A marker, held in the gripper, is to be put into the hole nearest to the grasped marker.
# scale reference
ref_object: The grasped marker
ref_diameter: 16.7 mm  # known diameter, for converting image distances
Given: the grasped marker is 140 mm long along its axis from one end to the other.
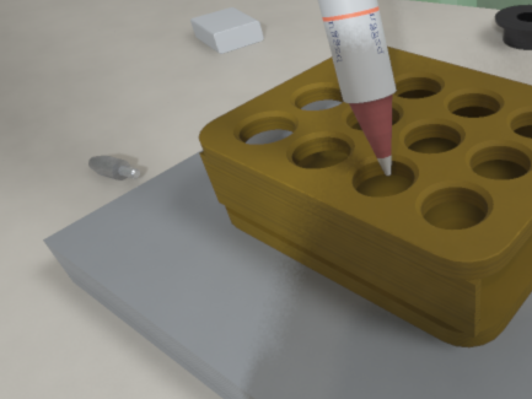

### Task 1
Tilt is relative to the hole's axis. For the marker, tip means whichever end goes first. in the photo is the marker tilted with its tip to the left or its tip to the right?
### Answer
right
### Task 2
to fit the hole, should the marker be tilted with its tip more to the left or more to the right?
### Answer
left
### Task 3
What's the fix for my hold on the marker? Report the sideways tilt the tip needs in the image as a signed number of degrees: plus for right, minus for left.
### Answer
-5.7°
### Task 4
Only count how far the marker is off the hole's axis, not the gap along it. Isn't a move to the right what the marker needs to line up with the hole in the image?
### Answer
No
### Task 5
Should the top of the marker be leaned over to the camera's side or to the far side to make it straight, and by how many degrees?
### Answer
To the camera's side, 15.5 degrees.
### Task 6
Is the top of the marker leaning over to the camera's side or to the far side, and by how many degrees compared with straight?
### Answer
To the far side, 15.5 degrees.
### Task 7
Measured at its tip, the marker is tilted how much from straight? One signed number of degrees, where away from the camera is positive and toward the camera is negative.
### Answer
-15.5°
